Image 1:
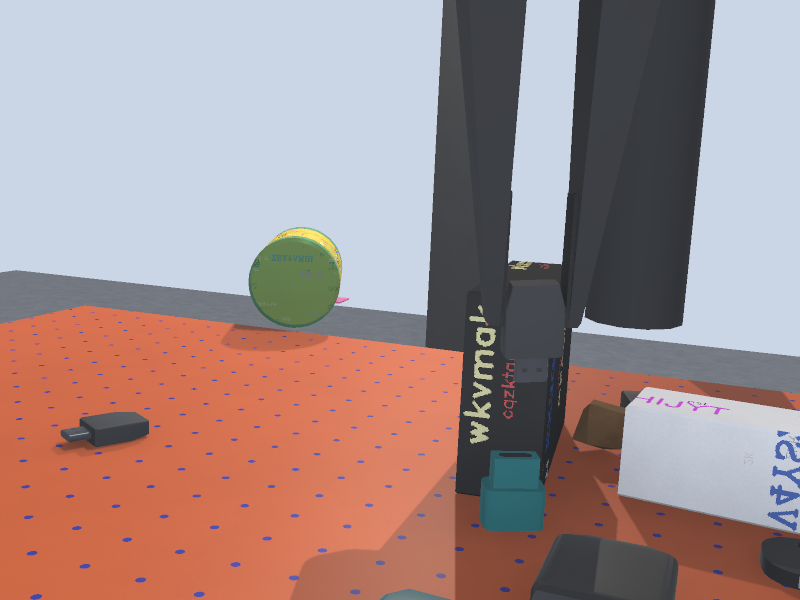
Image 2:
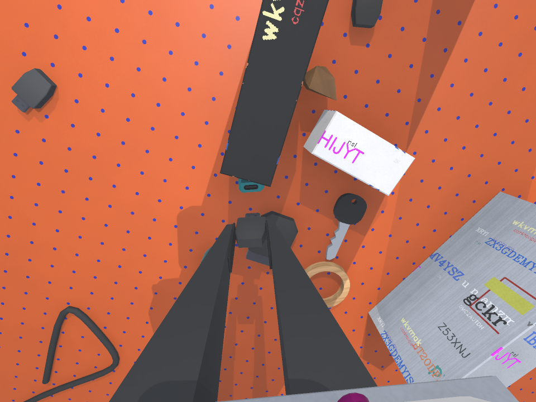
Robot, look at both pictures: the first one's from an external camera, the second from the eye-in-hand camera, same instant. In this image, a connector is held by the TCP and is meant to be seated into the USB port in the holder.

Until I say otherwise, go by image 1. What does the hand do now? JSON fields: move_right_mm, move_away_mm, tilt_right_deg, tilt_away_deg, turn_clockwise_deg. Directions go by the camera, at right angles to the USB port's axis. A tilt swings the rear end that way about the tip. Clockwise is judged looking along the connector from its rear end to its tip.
{"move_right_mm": -2.4, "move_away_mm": 8.5, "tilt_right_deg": 2, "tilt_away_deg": 9, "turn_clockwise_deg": 0}

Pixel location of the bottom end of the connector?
(530, 380)

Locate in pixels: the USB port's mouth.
(515, 455)

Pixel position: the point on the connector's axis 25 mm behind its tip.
(534, 283)

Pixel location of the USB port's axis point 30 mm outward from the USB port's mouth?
(523, 342)

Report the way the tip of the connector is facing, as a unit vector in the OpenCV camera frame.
[0.01, 0.95, 0.31]

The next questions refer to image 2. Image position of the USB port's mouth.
(251, 187)

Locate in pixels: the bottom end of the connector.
(252, 214)

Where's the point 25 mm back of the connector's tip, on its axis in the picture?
(249, 242)

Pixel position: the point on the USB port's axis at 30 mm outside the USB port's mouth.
(250, 204)

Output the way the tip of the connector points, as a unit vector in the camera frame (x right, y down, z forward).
[0.00, -0.47, 0.88]

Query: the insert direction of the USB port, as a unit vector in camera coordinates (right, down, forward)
[-0.05, -0.34, 0.94]

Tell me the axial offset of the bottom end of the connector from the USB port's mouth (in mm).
22.4 mm

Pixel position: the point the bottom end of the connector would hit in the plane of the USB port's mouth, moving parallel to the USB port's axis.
(252, 200)

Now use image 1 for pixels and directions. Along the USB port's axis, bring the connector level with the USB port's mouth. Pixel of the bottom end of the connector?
(524, 467)
